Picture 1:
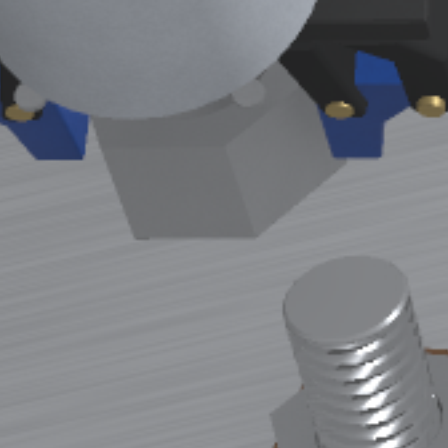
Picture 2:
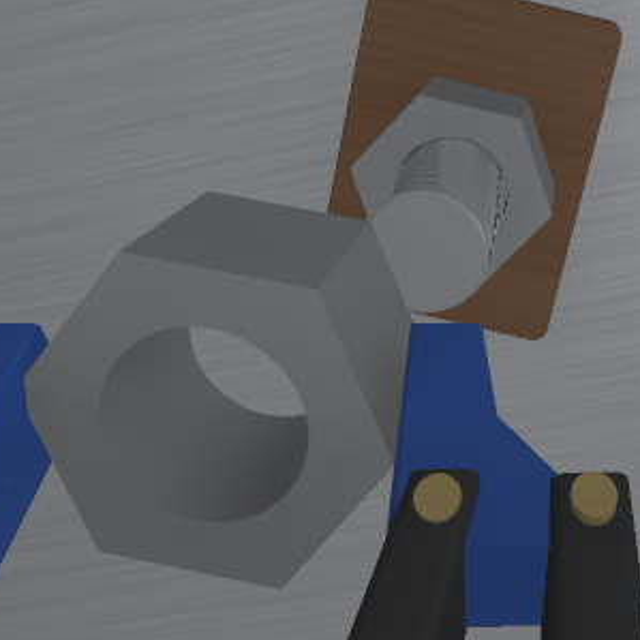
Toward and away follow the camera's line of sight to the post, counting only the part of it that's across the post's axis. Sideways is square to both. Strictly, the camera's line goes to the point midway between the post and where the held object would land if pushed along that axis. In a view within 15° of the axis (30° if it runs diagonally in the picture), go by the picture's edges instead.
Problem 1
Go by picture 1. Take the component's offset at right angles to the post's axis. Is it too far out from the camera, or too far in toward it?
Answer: Too far out from the camera, 5.5 mm.

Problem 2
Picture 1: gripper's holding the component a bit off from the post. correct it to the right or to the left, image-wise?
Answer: to the right

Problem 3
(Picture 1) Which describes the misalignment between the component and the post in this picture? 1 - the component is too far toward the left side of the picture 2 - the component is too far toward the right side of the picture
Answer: 1

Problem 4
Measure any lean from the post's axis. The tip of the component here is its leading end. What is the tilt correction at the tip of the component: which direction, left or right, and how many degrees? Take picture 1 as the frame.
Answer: Left, 2.1°
